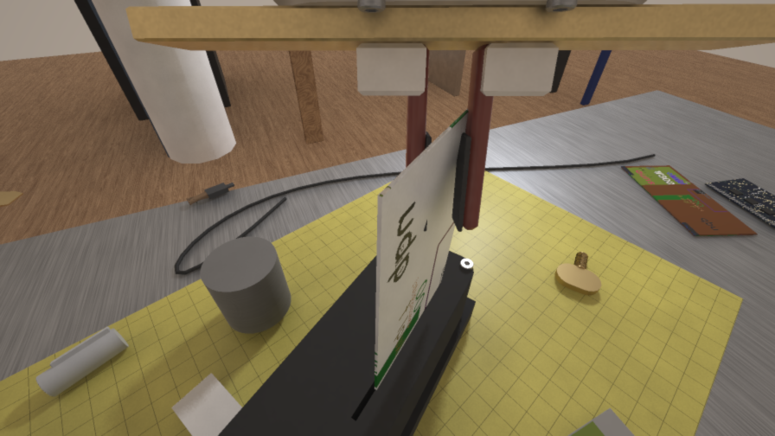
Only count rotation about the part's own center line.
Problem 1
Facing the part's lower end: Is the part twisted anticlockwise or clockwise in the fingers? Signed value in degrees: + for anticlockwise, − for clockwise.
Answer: +30
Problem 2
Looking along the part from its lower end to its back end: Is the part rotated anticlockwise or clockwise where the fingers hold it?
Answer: anticlockwise
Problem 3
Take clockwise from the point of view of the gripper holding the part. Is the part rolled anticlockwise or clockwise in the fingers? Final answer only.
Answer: clockwise
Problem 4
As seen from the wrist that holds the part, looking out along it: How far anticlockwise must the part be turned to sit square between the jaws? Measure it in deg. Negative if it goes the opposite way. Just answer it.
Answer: +30
